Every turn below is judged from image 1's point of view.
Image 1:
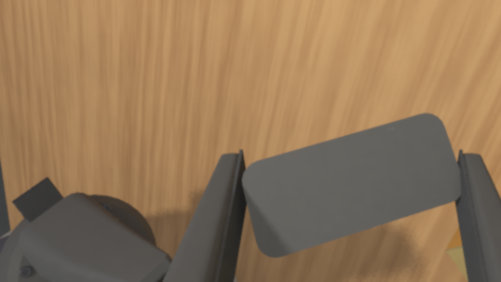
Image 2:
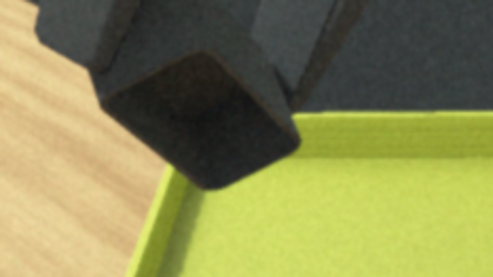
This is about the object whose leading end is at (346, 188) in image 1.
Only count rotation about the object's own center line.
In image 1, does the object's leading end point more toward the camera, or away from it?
Away

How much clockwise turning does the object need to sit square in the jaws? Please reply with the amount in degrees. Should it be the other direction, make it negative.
16.8
